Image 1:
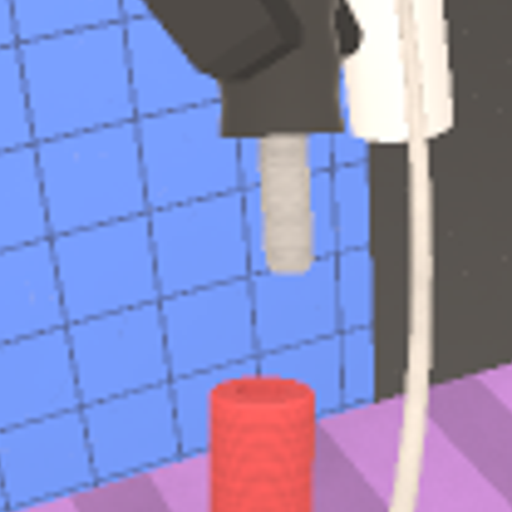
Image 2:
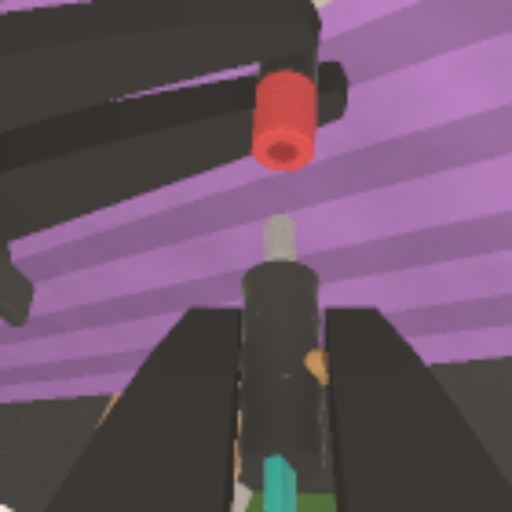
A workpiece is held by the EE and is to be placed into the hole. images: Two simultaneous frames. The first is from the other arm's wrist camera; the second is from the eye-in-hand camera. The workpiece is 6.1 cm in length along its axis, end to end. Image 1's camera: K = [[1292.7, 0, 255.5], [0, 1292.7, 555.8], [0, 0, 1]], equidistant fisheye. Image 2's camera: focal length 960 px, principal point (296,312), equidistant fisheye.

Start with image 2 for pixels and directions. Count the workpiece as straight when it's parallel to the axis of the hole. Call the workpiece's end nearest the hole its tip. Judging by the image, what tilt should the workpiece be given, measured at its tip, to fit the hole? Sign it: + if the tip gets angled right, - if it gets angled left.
3°
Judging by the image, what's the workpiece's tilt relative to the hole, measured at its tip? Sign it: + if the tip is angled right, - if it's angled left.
-3°
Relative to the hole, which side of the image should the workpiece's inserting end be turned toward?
Right
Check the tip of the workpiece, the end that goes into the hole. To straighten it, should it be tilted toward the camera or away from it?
Toward the camera
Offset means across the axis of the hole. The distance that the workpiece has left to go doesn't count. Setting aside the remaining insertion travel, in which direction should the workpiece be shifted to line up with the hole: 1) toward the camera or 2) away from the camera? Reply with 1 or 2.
1
